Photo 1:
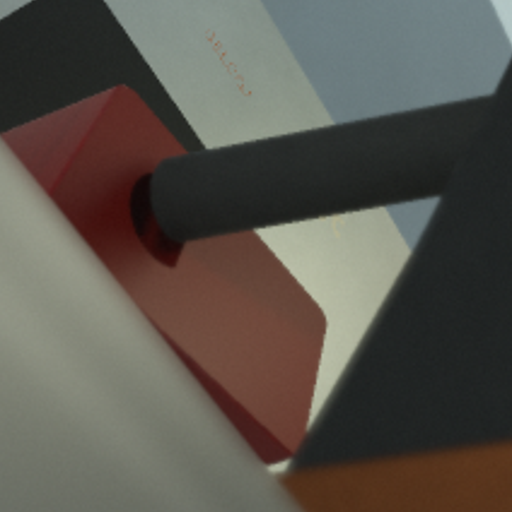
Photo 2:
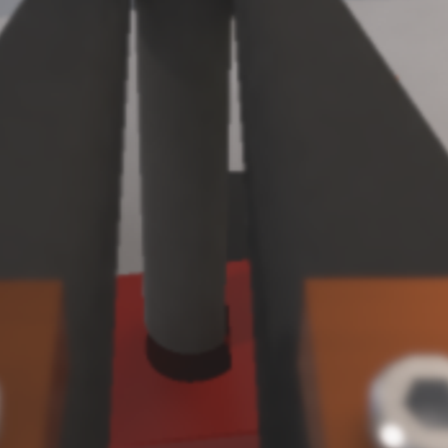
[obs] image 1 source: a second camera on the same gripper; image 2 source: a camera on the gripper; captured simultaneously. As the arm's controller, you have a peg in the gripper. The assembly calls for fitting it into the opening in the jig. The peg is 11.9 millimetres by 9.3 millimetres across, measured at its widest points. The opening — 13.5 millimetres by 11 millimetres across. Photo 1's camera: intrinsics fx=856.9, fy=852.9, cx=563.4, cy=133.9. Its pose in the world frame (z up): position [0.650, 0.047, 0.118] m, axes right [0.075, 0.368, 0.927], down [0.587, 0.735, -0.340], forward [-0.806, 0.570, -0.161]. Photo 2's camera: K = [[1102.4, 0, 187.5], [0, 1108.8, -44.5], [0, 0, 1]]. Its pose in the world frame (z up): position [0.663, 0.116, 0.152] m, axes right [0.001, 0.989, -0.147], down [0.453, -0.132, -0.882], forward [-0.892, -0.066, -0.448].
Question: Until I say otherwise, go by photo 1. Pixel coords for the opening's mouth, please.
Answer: (166, 220)
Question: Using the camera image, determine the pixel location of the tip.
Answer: (178, 199)
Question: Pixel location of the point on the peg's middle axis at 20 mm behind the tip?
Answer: (315, 173)
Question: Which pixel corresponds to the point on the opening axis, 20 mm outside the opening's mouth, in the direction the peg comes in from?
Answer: (297, 170)
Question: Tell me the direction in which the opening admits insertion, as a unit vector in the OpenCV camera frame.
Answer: [-0.93, 0.34, 0.16]
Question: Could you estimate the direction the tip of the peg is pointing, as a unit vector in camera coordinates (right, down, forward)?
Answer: [-0.97, 0.18, 0.14]
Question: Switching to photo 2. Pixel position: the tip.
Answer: (190, 315)
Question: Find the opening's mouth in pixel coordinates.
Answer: (197, 339)
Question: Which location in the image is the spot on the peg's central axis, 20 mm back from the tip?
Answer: (190, 200)
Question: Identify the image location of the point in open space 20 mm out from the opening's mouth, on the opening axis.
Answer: (173, 216)
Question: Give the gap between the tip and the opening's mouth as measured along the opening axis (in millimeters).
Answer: 1.4
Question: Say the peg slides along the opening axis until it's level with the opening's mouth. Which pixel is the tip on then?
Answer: (191, 323)
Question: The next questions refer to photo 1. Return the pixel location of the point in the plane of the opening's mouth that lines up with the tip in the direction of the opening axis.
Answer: (169, 202)
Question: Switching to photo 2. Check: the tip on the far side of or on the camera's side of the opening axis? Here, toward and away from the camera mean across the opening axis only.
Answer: Far side
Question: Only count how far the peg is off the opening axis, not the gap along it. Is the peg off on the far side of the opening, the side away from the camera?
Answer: Yes
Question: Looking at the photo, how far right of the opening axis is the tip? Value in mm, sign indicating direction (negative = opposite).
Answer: -0.3
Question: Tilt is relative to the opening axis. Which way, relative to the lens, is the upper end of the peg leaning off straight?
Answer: Toward the lens
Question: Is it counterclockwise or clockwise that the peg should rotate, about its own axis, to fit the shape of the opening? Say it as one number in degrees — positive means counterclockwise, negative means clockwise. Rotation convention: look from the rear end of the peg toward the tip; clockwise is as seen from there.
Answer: -11
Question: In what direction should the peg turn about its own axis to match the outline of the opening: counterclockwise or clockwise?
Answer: Clockwise
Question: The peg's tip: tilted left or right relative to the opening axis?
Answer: Left
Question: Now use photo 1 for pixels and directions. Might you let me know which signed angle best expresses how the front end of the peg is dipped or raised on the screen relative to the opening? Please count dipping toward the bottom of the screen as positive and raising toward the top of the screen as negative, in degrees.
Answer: -10°
